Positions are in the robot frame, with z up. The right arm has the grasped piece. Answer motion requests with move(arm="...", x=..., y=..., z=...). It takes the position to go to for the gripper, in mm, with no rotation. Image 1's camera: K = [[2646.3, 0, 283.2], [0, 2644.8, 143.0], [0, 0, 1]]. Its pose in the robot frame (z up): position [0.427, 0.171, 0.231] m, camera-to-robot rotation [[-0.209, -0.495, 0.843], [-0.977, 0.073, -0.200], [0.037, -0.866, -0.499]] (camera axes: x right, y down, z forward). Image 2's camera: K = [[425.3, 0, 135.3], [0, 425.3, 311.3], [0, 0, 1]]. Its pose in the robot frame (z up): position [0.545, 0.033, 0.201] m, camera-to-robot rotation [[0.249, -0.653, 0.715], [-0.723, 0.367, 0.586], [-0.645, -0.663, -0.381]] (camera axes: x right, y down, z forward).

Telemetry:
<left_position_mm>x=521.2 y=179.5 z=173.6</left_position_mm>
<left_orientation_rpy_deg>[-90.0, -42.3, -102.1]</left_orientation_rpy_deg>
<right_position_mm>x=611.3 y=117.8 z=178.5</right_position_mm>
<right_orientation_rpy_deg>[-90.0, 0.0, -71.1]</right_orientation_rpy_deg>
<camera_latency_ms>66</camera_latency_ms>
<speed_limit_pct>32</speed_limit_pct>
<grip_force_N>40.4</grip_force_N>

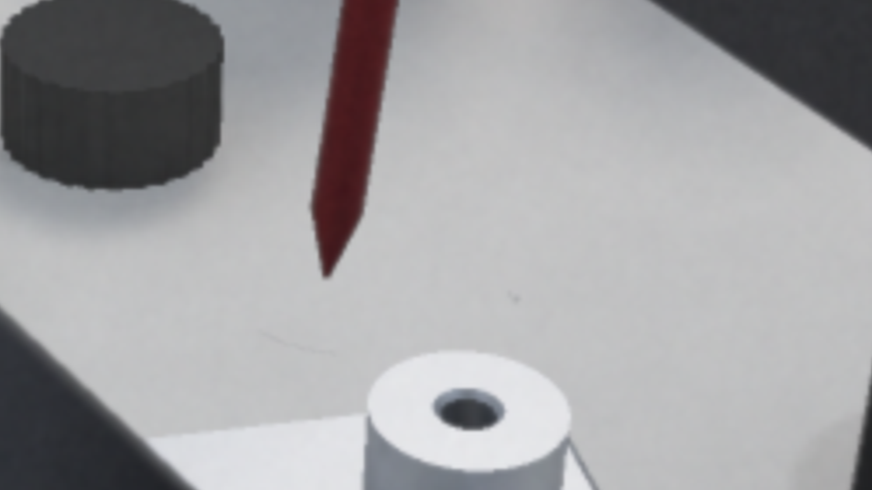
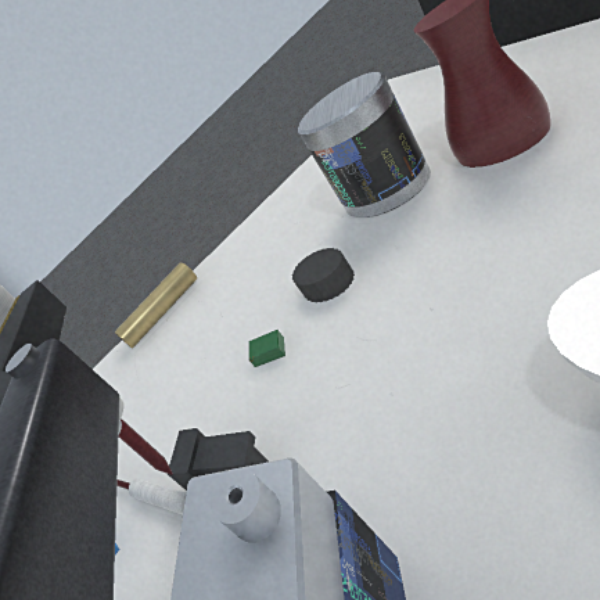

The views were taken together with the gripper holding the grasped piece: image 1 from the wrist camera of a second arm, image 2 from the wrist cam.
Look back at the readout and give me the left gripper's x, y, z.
x=521.2 y=179.5 z=173.6

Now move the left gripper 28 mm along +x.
move(arm="left", x=549.2, y=179.5, z=173.6)
